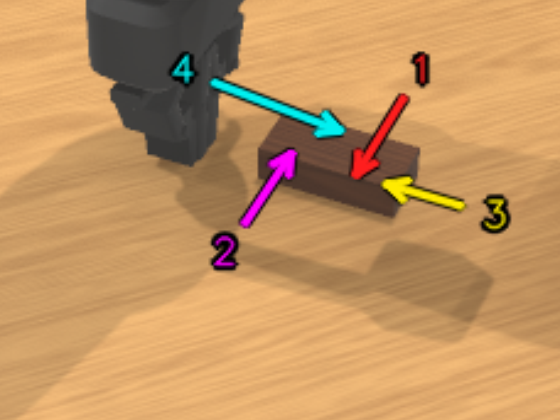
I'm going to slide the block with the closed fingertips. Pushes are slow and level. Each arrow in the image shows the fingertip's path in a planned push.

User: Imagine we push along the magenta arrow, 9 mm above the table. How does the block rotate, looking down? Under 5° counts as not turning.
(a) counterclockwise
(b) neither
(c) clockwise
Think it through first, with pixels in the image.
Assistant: The push goes from (244, 223) to (291, 153).
In the image, it goes mostly up.
The center of mass is at (338, 163).
The push's line passes left of the center of mass.
Pushing up, left of the center of mass, turns it clockwise.
Answer: c
